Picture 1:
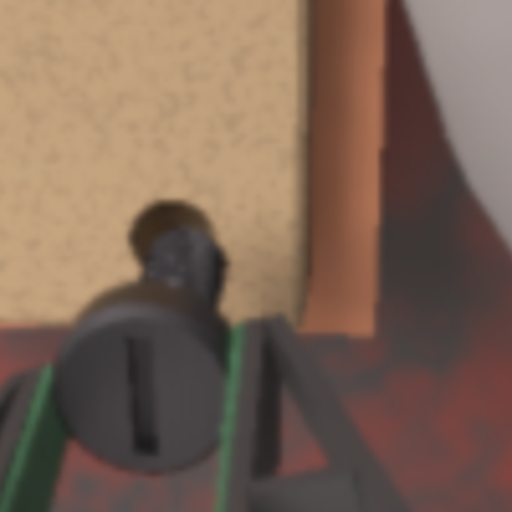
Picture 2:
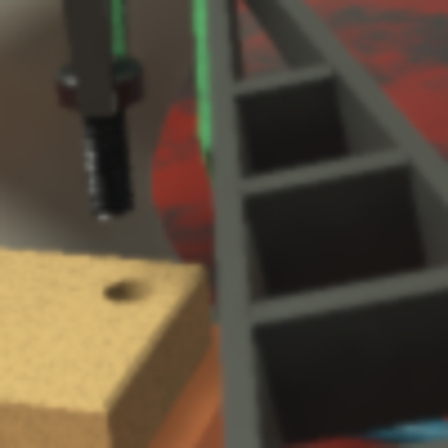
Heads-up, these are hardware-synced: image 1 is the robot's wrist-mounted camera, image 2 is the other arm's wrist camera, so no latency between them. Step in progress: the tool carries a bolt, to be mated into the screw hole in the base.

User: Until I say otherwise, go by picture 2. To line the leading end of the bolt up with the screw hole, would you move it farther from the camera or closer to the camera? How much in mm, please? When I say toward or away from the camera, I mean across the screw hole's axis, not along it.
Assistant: 4.3 mm closer
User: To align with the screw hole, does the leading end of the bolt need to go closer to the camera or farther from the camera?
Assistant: Closer
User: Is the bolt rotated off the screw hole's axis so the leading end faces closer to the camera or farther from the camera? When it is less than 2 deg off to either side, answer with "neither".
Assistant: neither
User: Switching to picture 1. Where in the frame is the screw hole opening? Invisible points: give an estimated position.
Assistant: [173, 241]
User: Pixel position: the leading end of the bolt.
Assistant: [188, 265]
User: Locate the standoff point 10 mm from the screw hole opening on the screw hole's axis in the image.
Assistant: [159, 279]
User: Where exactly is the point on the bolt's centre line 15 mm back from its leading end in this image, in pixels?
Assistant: [164, 333]
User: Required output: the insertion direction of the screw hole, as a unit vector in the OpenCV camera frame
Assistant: [0.04, -0.50, 0.86]
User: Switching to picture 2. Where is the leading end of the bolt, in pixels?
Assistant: [112, 210]
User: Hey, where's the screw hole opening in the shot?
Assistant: [129, 291]
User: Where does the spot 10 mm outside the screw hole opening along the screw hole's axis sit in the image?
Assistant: [124, 238]
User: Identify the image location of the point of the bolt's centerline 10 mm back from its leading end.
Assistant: [107, 157]
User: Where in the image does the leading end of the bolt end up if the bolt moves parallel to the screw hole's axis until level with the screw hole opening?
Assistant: [118, 281]
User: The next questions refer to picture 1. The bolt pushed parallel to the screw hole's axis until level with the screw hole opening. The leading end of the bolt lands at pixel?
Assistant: [205, 212]
